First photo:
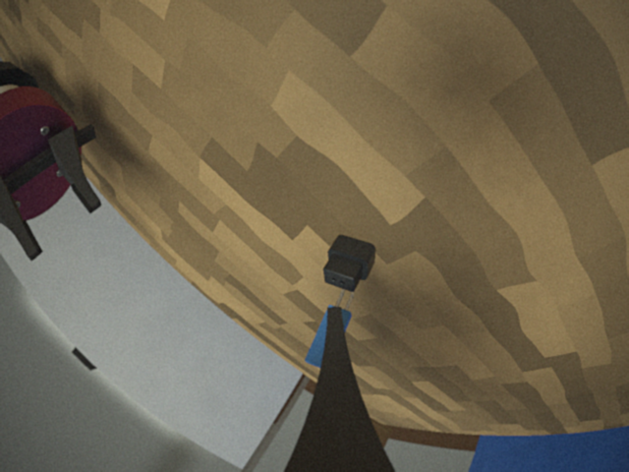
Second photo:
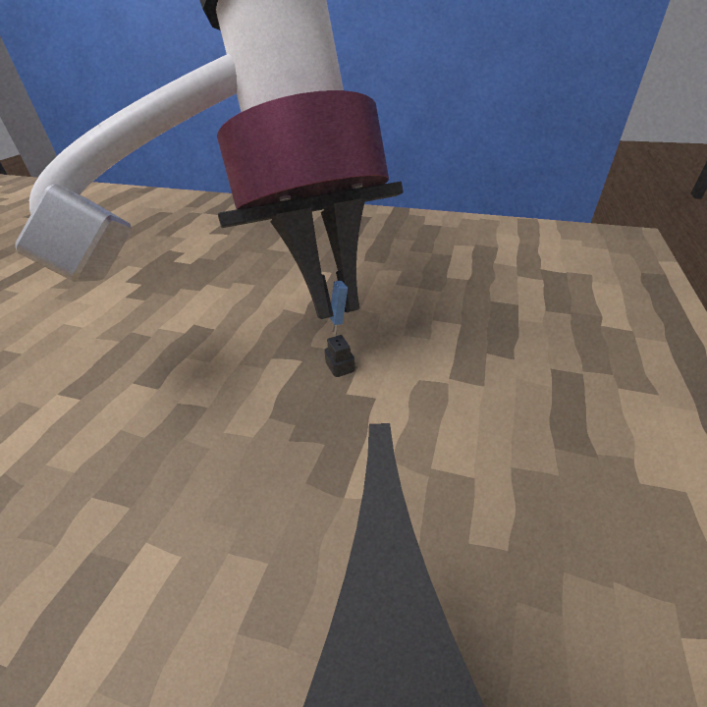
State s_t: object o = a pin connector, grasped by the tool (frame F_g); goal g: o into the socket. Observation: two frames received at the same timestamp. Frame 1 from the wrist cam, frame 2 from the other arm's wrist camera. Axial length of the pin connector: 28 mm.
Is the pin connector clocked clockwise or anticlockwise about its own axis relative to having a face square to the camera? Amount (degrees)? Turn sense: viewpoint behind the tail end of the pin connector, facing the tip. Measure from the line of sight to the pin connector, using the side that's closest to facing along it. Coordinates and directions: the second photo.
Can't tell exactly from this view: probably between 5° clockwise and 35° anticlockwise. A closer look or another angle would help.

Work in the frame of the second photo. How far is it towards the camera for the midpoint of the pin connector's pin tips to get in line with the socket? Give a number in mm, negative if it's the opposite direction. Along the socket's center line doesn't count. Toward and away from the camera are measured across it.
5

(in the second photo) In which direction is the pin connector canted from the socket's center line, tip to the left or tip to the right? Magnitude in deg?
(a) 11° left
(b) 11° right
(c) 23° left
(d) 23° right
a

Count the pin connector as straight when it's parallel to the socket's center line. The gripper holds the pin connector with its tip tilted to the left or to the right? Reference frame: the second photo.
The tip is tilted to the left.

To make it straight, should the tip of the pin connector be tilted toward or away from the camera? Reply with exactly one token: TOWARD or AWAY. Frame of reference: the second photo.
AWAY

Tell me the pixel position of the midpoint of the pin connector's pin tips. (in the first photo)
x=348, y=291

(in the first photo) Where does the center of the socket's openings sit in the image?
x=338, y=281

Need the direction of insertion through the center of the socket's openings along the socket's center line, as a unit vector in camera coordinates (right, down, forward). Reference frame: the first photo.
[0.47, -0.66, 0.59]

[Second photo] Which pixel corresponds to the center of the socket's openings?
x=338, y=342

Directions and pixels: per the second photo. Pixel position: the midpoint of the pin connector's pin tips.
x=334, y=332

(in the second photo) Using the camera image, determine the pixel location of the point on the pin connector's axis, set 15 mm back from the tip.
x=337, y=307

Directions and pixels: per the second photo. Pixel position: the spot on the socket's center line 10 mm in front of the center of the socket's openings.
x=337, y=327

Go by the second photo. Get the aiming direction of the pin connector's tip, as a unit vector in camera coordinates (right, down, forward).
[-0.14, 0.83, 0.54]

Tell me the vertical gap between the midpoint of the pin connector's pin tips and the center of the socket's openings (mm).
3

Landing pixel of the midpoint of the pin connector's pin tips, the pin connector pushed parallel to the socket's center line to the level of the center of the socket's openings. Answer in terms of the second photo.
x=334, y=337

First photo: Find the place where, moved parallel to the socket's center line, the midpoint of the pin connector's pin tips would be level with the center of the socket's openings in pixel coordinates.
x=351, y=285

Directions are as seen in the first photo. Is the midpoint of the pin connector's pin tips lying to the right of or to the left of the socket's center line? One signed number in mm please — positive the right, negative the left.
5

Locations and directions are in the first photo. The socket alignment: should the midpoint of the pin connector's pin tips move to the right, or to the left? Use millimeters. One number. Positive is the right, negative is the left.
-5

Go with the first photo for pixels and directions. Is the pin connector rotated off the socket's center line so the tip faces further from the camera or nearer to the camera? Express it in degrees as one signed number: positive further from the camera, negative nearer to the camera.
-11

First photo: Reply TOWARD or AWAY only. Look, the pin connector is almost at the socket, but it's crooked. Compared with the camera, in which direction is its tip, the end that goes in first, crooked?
TOWARD
